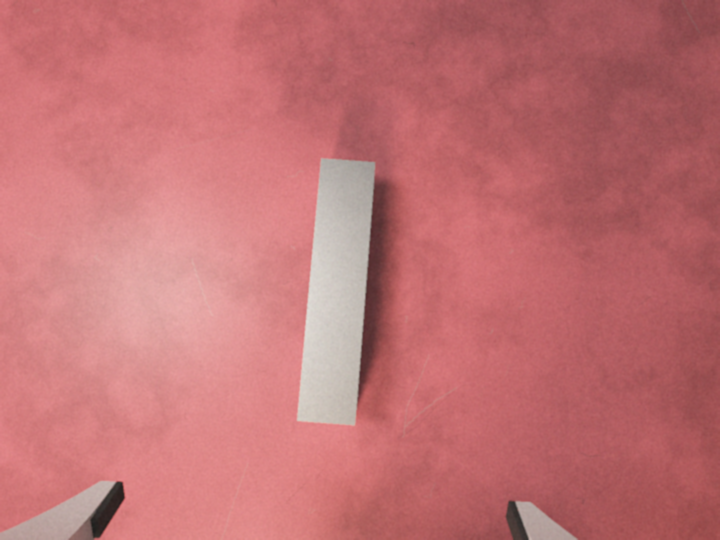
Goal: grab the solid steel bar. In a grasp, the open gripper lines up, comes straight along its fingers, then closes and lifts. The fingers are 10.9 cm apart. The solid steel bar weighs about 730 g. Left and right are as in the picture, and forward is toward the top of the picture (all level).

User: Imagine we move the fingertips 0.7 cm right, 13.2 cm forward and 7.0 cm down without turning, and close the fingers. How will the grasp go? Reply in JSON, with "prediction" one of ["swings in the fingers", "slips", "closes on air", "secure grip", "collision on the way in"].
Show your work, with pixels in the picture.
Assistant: Open fingertips: (230, 142) and (463, 153)
Their height above the table: 3.4 cm
Way in: clear.
Between the pads: nothing. They close 0.6 cm to the side of it.
Answer: {"prediction": "closes on air"}
